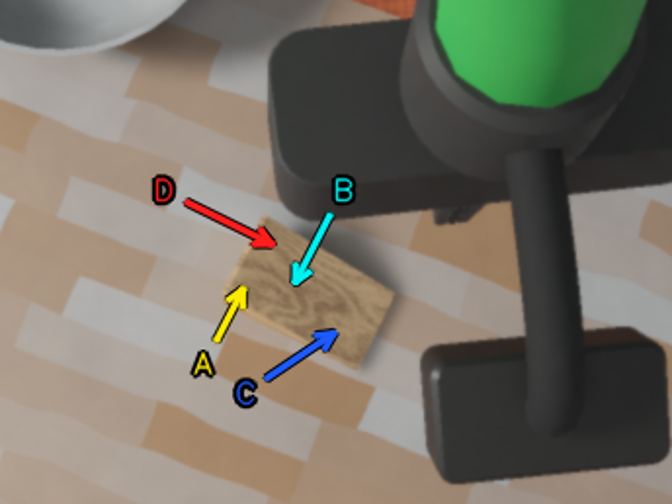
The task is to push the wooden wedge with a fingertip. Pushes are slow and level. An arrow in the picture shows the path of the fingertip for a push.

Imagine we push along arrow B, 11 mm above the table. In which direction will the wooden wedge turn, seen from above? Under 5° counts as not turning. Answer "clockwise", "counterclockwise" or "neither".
neither
